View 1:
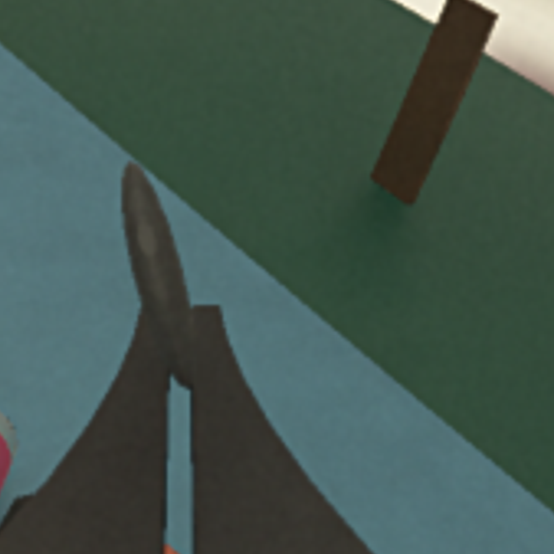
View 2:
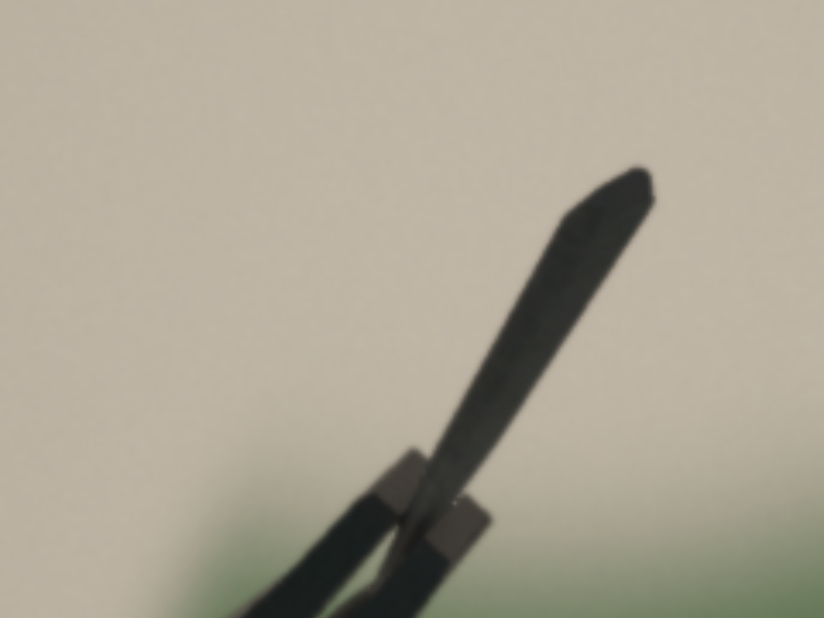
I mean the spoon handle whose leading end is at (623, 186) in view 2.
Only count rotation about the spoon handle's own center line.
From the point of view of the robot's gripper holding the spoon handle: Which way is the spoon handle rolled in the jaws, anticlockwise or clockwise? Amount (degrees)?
14.3° anticlockwise
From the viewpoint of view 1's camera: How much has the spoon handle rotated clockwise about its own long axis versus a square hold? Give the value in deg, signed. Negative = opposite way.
-14.3
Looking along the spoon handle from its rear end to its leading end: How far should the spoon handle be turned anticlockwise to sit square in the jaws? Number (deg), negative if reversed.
-14.3
